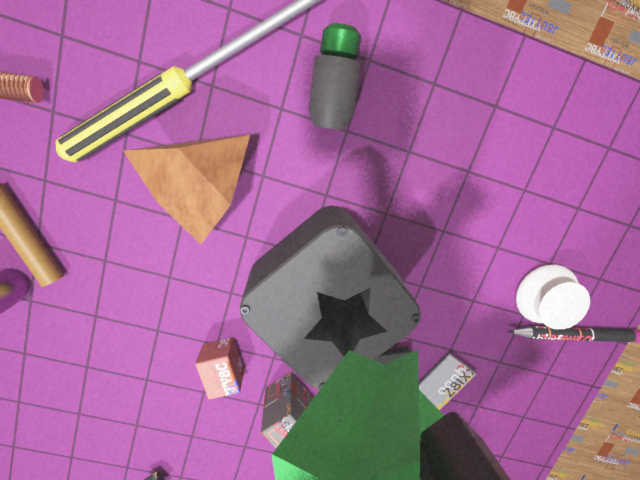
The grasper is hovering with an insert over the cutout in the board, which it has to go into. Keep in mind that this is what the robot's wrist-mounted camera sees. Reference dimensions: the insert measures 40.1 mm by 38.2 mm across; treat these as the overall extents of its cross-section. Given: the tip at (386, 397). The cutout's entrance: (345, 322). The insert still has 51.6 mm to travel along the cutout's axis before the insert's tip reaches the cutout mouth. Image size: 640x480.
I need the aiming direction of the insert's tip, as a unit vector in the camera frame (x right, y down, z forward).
[0.23, 0.03, 0.97]
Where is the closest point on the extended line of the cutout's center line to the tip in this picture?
(362, 392)
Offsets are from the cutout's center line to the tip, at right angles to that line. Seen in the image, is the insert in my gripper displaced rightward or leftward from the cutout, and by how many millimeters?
Rightward, 7.7 mm
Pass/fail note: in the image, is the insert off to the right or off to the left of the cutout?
Off to the right
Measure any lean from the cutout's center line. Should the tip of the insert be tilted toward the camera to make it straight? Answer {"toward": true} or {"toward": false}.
{"toward": true}
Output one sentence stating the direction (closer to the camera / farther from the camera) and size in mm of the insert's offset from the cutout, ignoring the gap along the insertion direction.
The insert is 4.6 mm farther from the camera.
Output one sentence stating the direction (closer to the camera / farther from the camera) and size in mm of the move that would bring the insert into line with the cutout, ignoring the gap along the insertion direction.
Move it 4.6 mm closer to the camera.
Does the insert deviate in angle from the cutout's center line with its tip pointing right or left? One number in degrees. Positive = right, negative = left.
11
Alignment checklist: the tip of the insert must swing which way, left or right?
left
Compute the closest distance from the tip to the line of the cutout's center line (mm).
9.0 mm
